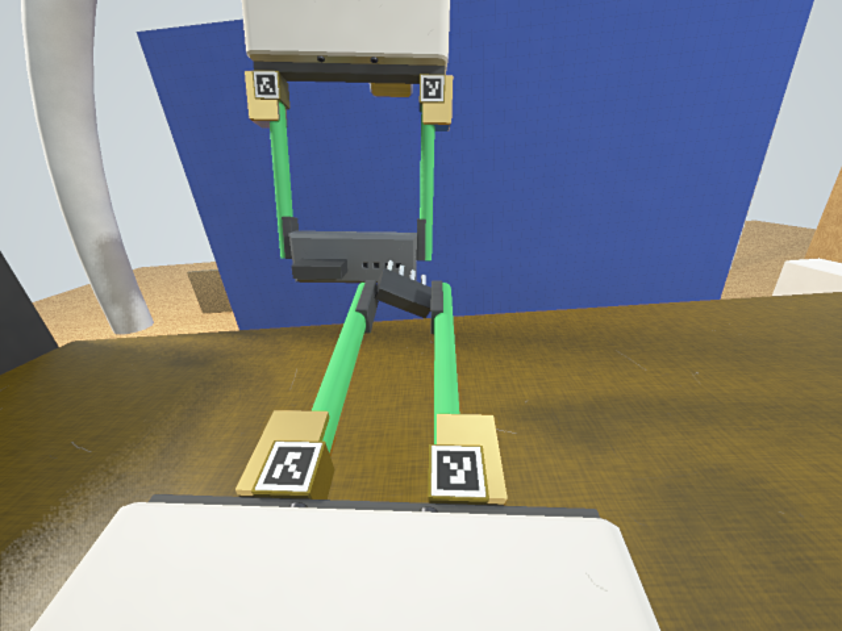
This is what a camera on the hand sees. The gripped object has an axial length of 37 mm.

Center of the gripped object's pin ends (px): [407, 269]
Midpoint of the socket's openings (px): [381, 265]
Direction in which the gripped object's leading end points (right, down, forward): [0.03, -0.65, 0.76]
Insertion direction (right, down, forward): [-0.01, -0.39, 0.92]

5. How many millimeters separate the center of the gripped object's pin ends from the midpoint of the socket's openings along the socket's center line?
Hard to tell from this far: about 6 to 31 mm. A closer look would settle it.
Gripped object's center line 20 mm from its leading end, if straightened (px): [406, 278]
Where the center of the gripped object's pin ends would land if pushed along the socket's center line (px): [408, 261]

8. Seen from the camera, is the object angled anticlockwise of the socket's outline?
No

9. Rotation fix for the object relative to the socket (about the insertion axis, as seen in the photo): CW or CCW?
CCW

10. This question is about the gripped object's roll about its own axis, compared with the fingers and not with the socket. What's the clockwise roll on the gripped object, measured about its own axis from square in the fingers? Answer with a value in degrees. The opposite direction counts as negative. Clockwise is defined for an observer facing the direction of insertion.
27

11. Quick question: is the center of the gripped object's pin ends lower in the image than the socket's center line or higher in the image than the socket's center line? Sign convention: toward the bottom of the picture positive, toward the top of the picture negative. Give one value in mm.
-3

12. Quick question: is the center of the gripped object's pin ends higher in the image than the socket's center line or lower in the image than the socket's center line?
Higher

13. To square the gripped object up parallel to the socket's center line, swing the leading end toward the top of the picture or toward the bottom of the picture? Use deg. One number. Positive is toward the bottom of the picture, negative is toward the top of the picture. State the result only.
18

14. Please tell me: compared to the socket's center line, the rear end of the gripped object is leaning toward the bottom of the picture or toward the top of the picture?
Down
